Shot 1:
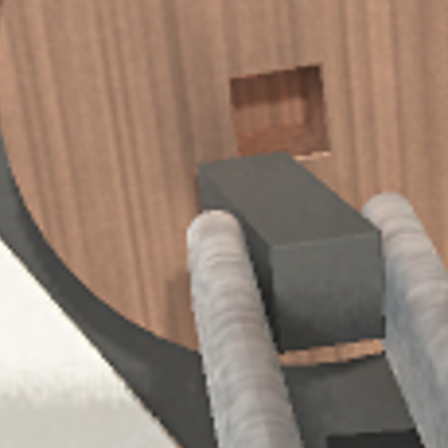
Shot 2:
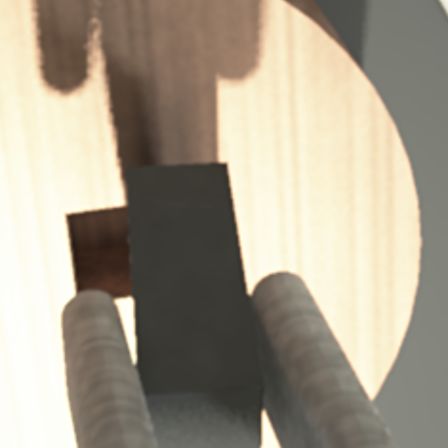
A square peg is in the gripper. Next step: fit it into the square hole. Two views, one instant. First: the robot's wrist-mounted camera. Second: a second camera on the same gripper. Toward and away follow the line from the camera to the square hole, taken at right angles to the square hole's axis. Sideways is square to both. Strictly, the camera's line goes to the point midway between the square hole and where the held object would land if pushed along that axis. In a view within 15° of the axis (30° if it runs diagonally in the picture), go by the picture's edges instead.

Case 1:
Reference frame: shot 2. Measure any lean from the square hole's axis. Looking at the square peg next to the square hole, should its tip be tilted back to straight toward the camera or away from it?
Its tip should be tilted back away from the camera.

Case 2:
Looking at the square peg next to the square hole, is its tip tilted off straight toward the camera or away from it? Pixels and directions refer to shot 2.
Its tip is tilted off toward the camera.
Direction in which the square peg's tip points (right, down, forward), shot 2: [0.02, -0.62, 0.78]
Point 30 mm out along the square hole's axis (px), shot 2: [154, 410]
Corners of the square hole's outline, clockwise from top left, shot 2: [66, 214], [166, 201], [174, 290], [78, 303]
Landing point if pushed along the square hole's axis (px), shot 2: [170, 184]
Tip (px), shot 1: [244, 199]
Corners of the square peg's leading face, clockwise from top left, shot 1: [196, 162], [284, 150], [290, 236], [205, 248]

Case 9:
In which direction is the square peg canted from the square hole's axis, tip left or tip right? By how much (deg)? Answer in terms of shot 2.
Right, 5°
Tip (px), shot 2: [177, 207]

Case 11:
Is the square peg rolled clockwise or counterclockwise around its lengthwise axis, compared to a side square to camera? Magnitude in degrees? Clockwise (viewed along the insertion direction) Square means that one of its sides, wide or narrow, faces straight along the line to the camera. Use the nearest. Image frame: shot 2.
Clockwise, 4°
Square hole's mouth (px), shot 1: [280, 116]
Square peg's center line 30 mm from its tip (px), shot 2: [197, 404]
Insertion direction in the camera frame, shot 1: [-0.10, -0.43, 0.90]

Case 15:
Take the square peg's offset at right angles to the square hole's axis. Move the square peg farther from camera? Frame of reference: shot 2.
Yes

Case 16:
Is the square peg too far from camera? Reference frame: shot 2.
No
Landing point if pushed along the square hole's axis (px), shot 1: [237, 182]
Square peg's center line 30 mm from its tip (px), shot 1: [317, 279]
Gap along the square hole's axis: 5 mm
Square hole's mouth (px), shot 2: [121, 253]
